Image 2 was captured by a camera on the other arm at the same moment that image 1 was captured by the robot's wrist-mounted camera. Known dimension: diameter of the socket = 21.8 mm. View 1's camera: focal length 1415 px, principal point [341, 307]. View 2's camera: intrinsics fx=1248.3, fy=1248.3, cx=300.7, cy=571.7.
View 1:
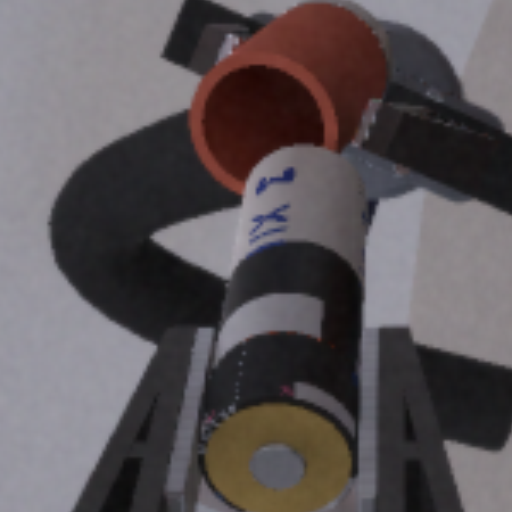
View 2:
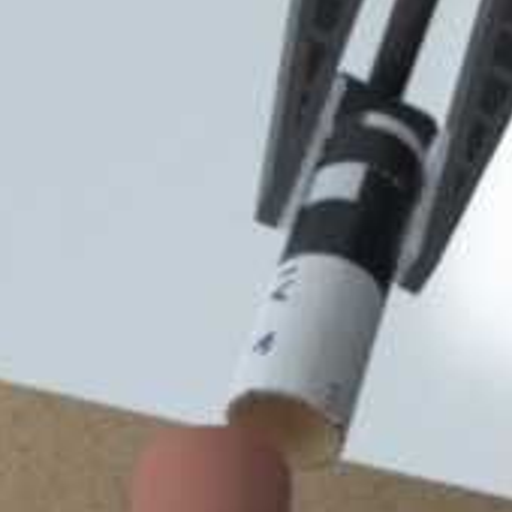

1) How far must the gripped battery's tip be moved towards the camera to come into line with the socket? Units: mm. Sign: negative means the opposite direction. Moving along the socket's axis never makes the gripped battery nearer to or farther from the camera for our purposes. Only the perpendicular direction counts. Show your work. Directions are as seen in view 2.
View 2: leading end at [283, 431], socket at [213, 477]
View 1: leading end at [305, 199], socket at [262, 127]
Let g be the gap along the axis, d the offset away from view 2's camera, and s the offset to the right in view 2
s ≈ 11.5 mm
In view 2 it looks 8.4 mm out along the axis: 0.76 g - 0.65 d + 0.02 s = 8.4
In view 1 it looks 3.3 mm out along the axis: 0.4 g - 0.82 d - 0.41 s = 3.3
Solving: g = 4.1 mm, d = -7.8 mm
Answer: -7.8
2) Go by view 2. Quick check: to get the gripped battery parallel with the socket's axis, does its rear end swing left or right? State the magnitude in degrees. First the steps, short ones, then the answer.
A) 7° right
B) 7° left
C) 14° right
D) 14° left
Leading end at [283, 431]
50 mm back along its center line: [351, 227]
If it were straight, that would be at [285, 239]
The difference has a component of 63.5 px right
At about 5.27 px/mm, that's 63.5 / 5.27 = 12.0 mm
Its rear end leans asin(12.0 / 50) = 14° that way, so its leading end points left
Answer: D
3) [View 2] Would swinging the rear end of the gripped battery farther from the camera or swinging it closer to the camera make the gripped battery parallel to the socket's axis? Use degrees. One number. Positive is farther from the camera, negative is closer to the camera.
6
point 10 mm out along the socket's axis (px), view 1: [245, 144]
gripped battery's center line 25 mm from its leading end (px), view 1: [297, 277]
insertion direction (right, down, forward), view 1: [0.23, -0.39, 0.89]
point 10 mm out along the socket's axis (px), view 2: [216, 434]
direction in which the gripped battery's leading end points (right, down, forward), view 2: [-0.25, 0.83, -0.51]
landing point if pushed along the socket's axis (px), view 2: [283, 449]
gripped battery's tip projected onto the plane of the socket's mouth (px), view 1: [311, 191]
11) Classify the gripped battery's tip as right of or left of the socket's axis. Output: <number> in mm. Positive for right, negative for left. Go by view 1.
8.6
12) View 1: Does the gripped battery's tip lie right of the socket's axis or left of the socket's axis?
right
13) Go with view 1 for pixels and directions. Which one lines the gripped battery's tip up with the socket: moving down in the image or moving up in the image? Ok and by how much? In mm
10.9 mm up
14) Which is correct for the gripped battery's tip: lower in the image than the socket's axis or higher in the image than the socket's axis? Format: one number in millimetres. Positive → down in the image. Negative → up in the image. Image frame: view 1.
10.9
